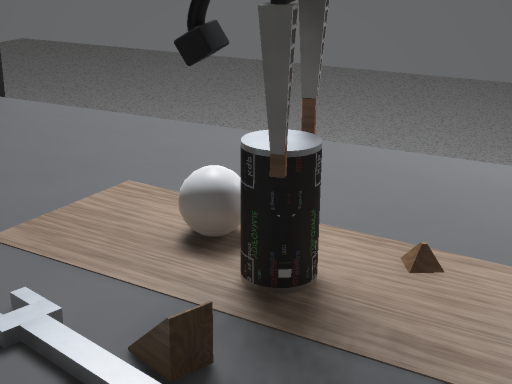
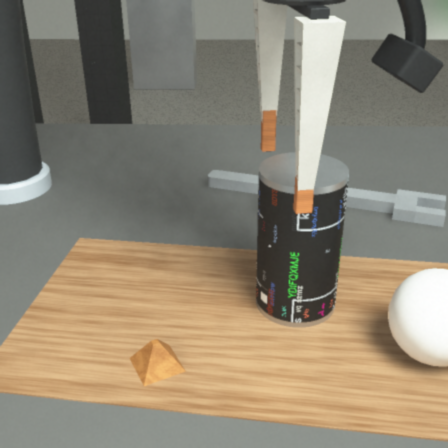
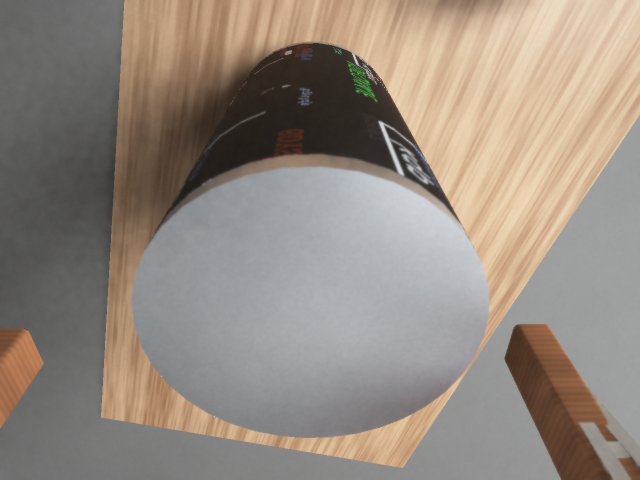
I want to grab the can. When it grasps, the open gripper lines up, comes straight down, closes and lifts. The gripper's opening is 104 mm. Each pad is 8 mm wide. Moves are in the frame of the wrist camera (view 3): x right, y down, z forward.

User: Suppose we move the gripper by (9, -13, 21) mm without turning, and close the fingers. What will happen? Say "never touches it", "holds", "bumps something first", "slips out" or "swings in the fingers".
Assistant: holds

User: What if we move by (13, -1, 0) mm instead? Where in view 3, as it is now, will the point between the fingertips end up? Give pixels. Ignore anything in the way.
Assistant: (333, 340)

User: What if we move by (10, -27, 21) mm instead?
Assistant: (318, 225)

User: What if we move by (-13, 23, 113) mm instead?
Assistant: (270, 336)

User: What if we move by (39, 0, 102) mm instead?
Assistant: (383, 291)
